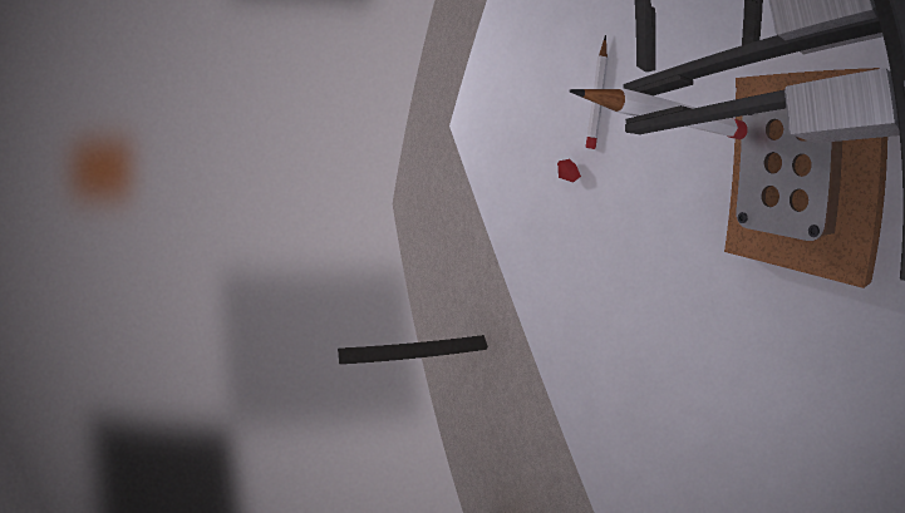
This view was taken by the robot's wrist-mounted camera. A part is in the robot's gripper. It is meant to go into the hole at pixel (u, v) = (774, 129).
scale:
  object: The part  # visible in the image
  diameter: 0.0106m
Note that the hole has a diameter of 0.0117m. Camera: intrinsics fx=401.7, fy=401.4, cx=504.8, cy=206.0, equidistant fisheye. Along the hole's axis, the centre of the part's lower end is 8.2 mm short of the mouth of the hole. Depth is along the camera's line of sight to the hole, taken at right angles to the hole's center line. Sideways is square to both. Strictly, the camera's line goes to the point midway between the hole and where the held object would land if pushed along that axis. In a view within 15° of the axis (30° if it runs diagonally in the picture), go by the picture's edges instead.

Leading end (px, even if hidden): [740, 130]
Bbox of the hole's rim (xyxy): [765, 118, 783, 140]
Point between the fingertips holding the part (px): [632, 109]
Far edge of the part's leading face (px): [734, 128]
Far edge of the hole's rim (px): [765, 126]
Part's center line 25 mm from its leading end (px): [716, 123]
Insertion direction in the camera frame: [0.90, 0.00, 0.43]
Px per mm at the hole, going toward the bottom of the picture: 1.8
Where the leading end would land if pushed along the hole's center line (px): [747, 132]
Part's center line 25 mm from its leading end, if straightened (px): [715, 123]
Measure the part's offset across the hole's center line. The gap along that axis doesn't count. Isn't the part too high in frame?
No
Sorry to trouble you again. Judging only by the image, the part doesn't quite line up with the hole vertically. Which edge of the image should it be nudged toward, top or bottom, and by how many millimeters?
Top, 5.9 mm
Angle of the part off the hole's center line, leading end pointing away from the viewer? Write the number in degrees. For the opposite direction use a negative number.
+1
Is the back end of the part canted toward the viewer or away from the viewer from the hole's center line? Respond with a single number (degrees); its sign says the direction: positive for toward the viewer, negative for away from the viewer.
+1
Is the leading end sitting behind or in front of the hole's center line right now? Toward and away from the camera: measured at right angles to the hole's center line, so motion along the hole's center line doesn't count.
Behind
